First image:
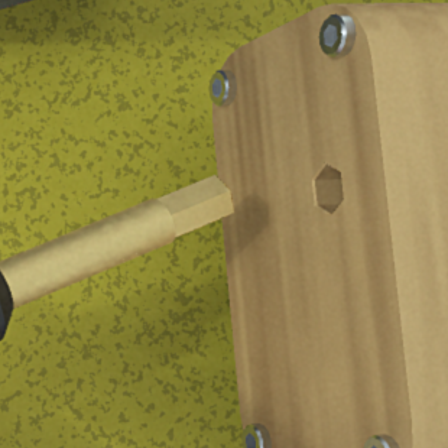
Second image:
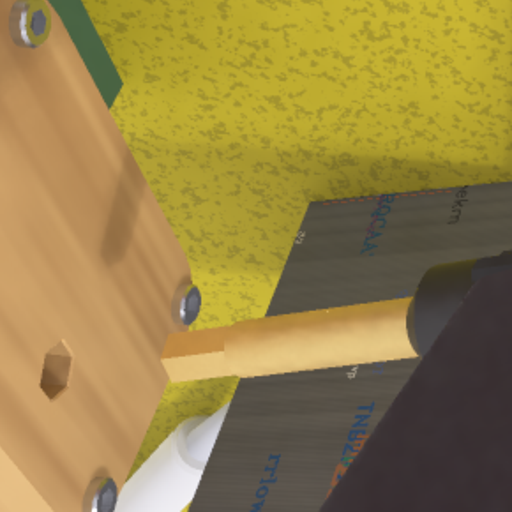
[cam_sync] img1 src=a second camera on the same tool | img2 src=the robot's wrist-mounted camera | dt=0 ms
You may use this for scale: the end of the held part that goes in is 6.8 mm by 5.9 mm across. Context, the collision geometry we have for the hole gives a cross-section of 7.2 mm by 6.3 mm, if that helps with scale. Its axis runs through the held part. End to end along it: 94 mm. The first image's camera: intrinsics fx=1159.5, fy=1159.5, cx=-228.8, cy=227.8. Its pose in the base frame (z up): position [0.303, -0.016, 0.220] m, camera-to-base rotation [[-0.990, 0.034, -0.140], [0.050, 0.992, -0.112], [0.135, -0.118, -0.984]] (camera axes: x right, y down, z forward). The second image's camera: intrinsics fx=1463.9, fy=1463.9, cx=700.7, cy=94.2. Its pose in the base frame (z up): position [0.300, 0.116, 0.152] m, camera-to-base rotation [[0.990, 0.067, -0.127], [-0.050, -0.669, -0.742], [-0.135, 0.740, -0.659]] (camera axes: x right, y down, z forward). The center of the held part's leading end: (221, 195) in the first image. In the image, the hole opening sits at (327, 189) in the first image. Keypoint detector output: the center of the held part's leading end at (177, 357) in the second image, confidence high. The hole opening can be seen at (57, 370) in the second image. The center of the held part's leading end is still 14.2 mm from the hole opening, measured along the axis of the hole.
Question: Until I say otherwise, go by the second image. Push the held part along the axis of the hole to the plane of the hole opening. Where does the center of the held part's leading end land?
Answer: (69, 347)
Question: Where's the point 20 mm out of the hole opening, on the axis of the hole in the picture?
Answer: (212, 385)
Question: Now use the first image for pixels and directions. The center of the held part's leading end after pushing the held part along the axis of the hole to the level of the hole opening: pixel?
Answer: (313, 192)
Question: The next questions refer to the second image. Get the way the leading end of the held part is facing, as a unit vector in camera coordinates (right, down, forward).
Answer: [-0.92, 0.17, 0.36]
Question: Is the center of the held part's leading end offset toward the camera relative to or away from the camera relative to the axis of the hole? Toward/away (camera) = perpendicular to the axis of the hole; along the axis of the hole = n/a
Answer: away
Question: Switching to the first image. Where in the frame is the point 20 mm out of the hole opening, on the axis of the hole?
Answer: (195, 193)
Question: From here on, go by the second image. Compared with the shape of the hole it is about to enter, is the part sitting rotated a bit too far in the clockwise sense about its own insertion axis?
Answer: Yes
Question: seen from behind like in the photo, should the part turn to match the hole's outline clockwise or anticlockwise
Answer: anticlockwise
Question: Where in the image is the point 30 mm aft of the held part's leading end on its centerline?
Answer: (382, 330)
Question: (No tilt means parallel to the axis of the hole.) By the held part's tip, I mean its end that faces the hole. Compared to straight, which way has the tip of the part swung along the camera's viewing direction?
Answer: Away from the camera
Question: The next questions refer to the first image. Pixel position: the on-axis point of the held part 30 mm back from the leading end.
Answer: (36, 272)
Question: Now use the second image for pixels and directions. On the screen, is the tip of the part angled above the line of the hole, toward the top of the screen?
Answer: No
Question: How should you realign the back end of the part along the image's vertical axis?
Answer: Tilt it down
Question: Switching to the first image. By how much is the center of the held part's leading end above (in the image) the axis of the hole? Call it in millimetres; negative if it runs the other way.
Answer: -0.4
